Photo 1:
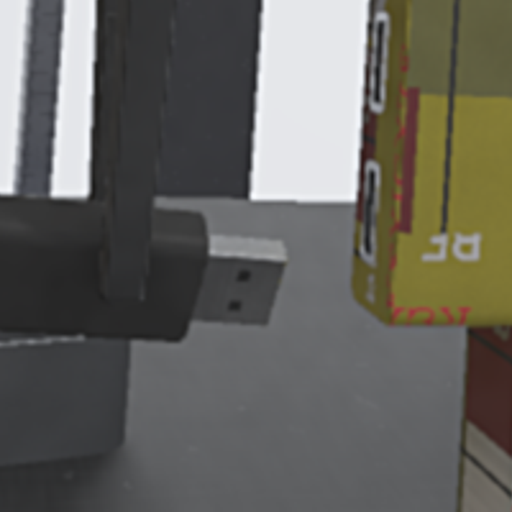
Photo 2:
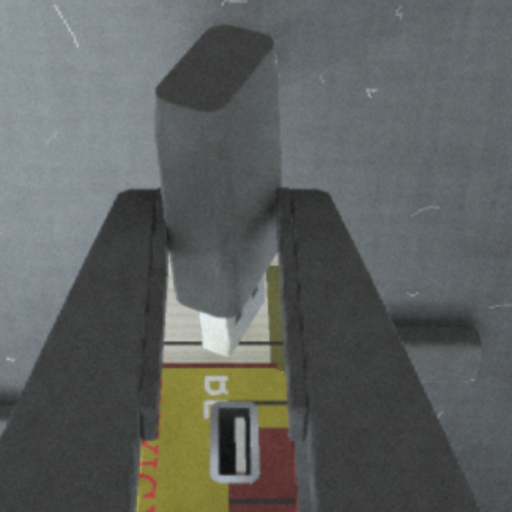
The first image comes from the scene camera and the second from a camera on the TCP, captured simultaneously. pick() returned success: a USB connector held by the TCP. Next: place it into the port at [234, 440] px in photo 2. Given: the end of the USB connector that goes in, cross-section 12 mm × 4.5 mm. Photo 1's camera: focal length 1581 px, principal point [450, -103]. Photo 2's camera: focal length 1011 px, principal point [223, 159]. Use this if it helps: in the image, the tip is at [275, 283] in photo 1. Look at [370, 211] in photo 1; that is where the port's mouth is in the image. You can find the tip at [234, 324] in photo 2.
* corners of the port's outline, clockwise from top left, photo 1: [368, 167], [377, 171], [372, 257], [363, 251]
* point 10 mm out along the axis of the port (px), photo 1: [303, 211]
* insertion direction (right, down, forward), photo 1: [0.95, 0.07, 0.31]
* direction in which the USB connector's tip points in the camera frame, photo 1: [0.92, 0.16, 0.35]
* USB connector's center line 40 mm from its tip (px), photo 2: [219, 113]
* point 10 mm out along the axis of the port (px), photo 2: [234, 395]
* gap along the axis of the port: 13.5 mm
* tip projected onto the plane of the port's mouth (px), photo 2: [234, 385]
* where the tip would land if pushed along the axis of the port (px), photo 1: [366, 283]
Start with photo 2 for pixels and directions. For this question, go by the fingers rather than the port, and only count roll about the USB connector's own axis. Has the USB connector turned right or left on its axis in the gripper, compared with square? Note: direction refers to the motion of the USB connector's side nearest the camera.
left
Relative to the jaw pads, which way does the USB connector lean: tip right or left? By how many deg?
right, 3°
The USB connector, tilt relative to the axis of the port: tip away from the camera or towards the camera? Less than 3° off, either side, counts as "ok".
away
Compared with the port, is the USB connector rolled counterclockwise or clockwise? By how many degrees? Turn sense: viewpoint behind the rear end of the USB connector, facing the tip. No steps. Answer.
clockwise, 27°
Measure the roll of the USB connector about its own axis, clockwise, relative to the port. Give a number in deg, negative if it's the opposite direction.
27
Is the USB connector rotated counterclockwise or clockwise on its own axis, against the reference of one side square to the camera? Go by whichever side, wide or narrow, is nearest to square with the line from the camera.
clockwise
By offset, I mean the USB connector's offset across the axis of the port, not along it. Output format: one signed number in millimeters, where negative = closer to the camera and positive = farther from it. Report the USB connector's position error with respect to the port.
10.4
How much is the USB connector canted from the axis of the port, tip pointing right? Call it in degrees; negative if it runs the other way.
3
